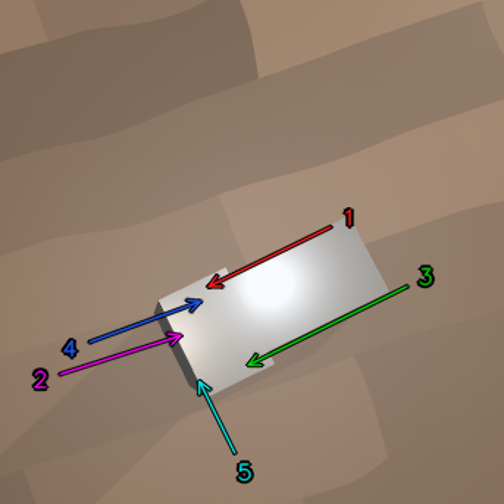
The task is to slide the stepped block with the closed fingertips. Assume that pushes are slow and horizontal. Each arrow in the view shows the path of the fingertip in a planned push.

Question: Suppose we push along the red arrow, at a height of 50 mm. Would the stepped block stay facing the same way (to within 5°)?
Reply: No.
